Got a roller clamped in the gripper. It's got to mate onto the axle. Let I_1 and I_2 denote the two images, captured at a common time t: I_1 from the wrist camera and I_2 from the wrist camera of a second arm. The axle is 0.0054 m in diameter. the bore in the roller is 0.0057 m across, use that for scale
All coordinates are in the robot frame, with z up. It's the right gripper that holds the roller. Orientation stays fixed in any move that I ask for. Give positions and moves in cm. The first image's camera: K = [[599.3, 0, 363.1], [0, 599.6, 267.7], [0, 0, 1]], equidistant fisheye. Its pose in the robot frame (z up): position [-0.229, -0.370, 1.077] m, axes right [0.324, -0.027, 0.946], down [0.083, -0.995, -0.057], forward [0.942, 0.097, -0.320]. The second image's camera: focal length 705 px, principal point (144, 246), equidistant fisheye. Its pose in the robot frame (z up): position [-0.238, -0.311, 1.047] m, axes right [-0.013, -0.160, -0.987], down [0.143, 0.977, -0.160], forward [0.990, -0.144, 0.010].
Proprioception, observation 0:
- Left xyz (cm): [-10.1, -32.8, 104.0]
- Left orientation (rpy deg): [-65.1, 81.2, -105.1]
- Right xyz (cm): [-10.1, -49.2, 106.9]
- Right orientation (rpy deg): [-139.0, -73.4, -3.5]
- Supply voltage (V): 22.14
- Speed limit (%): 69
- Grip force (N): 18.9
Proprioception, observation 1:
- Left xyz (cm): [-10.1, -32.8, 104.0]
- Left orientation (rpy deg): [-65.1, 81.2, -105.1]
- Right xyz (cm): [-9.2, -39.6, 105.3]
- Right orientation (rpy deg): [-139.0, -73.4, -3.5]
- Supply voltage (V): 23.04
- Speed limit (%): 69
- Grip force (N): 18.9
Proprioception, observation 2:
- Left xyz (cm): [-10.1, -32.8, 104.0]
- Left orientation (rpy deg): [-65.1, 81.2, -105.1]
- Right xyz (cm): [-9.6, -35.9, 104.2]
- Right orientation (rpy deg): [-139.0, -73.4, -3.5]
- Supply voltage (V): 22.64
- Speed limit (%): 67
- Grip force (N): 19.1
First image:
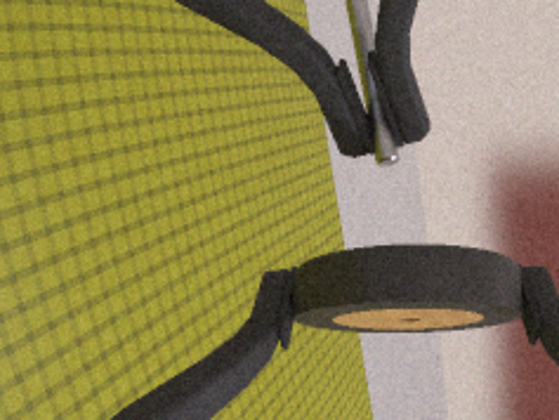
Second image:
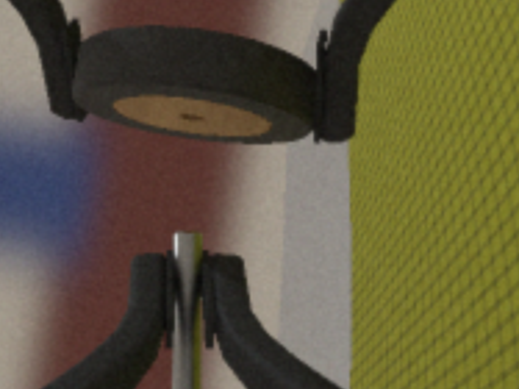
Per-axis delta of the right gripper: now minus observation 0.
[0.5, 13.3, -2.7]

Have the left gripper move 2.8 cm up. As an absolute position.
[-10.1, -32.8, 106.8]
